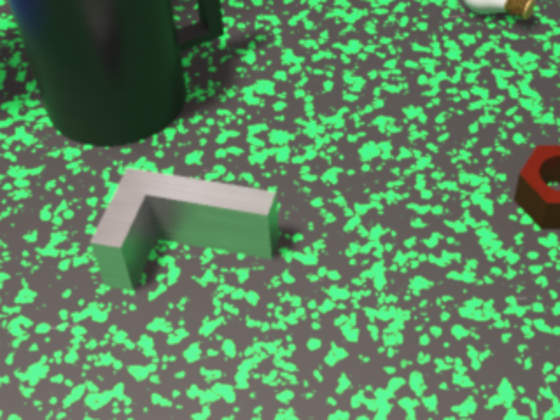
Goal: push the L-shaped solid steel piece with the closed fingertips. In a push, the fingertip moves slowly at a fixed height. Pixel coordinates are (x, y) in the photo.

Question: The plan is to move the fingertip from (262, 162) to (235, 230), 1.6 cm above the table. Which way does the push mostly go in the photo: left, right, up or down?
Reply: down

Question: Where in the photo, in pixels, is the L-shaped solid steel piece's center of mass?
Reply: (177, 222)

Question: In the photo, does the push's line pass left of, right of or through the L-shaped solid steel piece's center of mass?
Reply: Right of it

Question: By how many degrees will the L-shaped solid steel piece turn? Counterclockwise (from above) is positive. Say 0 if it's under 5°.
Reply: -31
